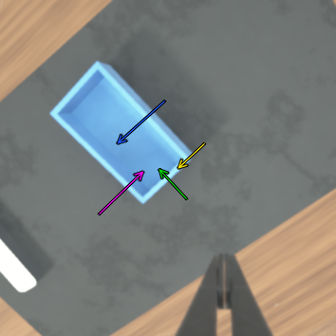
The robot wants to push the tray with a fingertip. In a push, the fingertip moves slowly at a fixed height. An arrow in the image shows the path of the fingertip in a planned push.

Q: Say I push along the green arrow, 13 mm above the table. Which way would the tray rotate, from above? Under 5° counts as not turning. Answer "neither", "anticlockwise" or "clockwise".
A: neither
